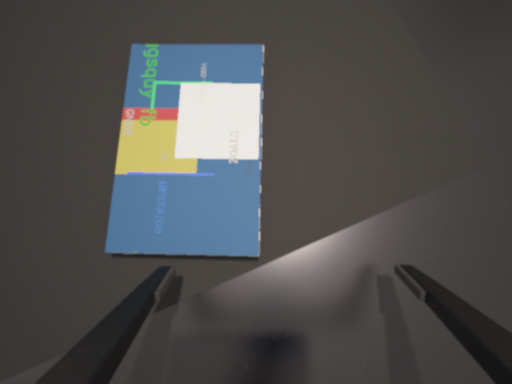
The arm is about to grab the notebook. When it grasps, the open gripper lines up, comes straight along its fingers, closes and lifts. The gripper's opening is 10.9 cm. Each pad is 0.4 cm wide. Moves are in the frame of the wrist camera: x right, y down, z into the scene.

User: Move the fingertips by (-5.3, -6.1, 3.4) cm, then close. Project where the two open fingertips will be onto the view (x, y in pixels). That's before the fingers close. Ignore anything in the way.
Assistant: (104, 156) and (282, 153)

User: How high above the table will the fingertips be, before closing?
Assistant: 0.6 cm

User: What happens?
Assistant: It's held firmly, and lifts cleanly.

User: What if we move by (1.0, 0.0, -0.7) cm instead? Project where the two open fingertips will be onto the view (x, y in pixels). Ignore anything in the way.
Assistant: (192, 273) and (421, 271)

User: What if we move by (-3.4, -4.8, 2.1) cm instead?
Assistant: (125, 176) and (316, 174)

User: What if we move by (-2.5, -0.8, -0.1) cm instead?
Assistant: (126, 254) and (344, 252)

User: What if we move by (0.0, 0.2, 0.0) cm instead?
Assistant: (176, 273) and (394, 272)
